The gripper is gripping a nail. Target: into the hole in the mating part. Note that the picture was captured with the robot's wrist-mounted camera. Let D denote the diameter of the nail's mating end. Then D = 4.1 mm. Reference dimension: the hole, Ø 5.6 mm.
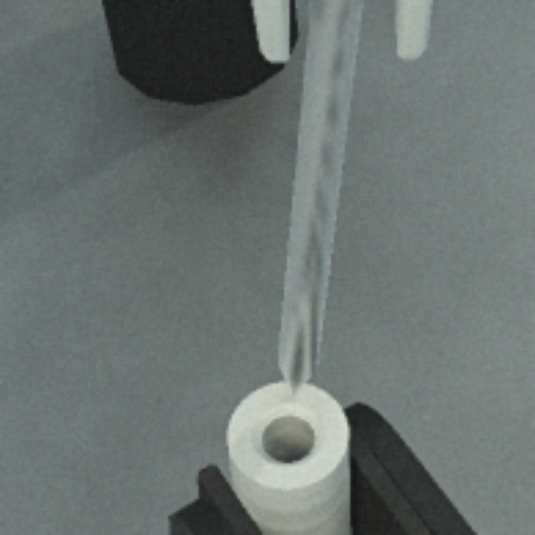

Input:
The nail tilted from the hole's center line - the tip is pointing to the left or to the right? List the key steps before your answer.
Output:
Tip at [294, 391]
50 mm back along its center line: [326, 93]
If it were straight, that would be at [274, 75]
The difference has a component of 50.4 px to the right
At about 11.76 px/mm, that's 50.4 / 11.76 = 4.3 mm
Its tail end leans asin(4.3 / 50) = 5° that way, so its tip points to the left
Answer: Left
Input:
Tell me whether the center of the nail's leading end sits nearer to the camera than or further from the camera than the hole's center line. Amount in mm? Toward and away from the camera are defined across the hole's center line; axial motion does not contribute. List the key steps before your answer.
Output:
Tip at [294, 391], hole at [288, 434]
Gap along the axis ≈ 0.2 mm
Pushed straight in, it lands at [294, 392]
Its miss has a component of 41.2 px further from the camera
Scale that way ≈ 8.37 px/mm
Offset = 41.2 / 8.37 = 4.9 mm
Answer: 4.9 mm further
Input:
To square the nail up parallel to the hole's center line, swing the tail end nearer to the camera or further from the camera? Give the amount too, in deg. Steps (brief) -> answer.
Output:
Tip at [294, 391]
50 mm back along its center line: [326, 93]
If it were straight, that would be at [274, 75]
The difference has a component of 20.0 px nearer to the camera
At about 8.8 px/mm, that's 20.0 / 8.8 = 2.3 mm
Its tail end leans asin(2.3 / 50) = 3° that way, so its tip points further from the camera
Answer: 3° further
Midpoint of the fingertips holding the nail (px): [343, 37]
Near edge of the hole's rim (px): [289, 458]
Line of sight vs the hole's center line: 31°
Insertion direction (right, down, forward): [0.00, 0.70, 0.72]
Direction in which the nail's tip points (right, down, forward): [-0.09, 0.67, 0.74]
